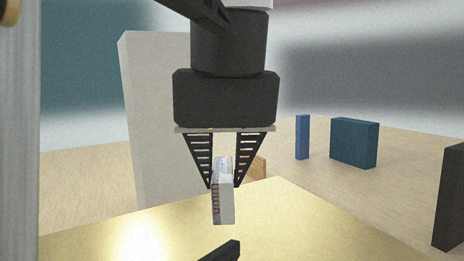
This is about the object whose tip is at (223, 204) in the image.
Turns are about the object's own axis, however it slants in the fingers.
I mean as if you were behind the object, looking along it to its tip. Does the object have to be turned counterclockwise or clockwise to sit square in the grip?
counterclockwise
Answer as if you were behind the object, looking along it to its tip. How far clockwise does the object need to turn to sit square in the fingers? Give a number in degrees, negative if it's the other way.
-3.8
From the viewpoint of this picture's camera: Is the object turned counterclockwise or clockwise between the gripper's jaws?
counterclockwise
